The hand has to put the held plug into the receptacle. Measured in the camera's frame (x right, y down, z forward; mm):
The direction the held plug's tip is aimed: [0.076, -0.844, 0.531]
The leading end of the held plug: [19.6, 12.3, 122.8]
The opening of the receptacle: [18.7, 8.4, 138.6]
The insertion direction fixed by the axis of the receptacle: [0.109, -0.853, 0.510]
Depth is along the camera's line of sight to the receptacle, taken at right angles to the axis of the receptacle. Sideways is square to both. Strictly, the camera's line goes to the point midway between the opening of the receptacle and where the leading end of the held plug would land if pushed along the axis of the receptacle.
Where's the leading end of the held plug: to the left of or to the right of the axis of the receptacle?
right
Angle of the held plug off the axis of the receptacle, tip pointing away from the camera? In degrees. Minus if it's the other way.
1
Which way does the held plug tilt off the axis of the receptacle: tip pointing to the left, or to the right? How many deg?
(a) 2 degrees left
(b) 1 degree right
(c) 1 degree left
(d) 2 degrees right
a
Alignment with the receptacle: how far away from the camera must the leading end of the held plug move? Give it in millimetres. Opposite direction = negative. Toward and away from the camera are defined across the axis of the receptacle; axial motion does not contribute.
11.2
